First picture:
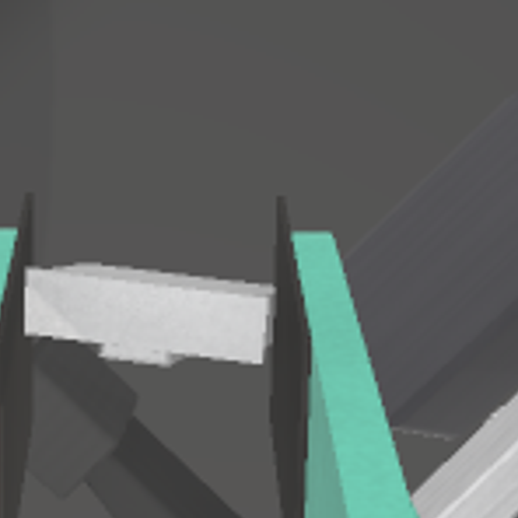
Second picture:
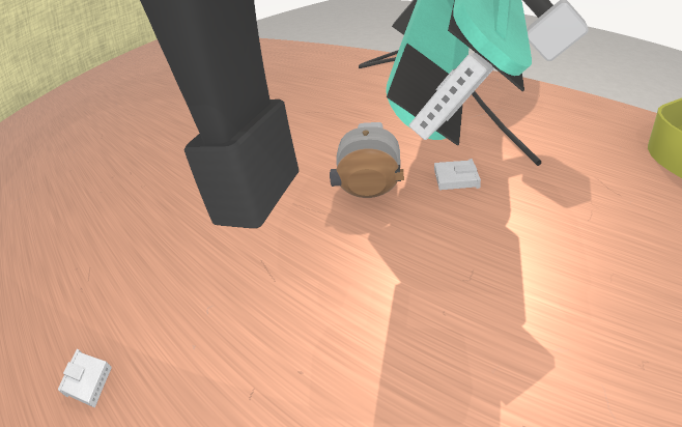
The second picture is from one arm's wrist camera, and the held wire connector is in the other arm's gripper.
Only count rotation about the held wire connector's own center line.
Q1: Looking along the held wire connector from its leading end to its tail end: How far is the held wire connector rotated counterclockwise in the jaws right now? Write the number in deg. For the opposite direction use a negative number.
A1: 6

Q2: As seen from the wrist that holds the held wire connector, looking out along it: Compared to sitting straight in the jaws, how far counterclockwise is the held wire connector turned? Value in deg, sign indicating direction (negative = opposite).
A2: -6

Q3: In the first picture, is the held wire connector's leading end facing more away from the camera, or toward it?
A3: Away

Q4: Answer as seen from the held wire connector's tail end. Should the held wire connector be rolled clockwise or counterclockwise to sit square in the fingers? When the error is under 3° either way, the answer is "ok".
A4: Counterclockwise
